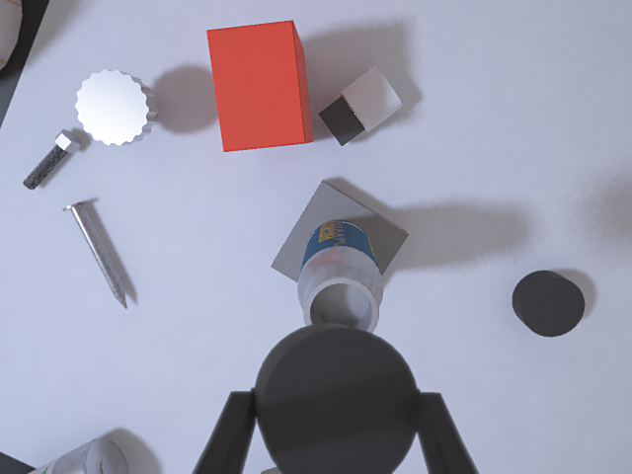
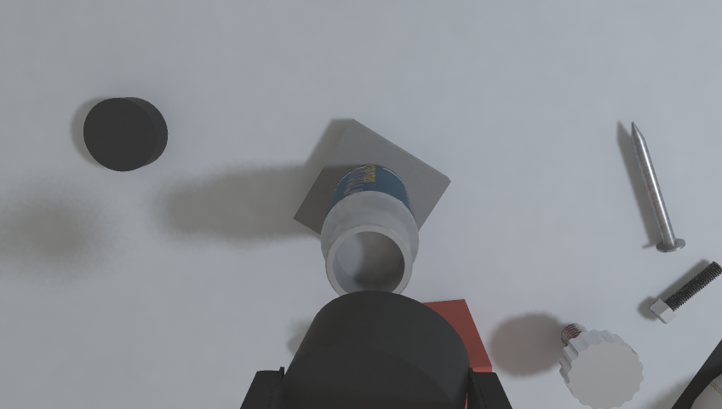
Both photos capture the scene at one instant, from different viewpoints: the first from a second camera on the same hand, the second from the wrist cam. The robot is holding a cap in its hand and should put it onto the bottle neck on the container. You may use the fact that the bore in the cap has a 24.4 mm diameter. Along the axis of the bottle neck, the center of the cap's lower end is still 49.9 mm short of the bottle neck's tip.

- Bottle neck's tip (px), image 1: (341, 313)
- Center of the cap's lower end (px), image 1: (325, 395)
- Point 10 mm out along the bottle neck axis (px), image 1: (341, 325)
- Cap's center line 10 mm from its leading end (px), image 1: (337, 406)
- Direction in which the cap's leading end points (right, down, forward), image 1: [-0.22, 0.08, 0.97]
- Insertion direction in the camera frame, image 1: [0.02, -0.21, 0.98]
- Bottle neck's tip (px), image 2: (368, 266)
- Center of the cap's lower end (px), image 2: (386, 357)
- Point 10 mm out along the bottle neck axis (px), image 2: (368, 278)
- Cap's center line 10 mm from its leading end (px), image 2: (372, 399)
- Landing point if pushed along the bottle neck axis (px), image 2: (383, 267)
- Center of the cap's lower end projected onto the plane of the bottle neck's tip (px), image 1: (328, 312)
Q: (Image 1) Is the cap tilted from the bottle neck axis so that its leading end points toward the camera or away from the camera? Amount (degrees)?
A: Away, 17°
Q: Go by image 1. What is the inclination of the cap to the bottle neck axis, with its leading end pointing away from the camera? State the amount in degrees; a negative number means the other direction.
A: 17
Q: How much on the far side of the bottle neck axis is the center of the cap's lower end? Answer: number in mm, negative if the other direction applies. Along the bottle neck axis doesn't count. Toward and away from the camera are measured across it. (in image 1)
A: -0.4
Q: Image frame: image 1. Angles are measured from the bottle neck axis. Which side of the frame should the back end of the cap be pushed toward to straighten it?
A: Left
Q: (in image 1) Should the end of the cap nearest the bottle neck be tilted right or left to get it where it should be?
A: right
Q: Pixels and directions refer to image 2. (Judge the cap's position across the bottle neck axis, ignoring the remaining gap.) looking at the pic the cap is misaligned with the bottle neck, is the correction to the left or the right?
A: to the left
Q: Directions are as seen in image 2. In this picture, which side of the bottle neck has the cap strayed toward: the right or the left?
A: It has strayed toward the right.
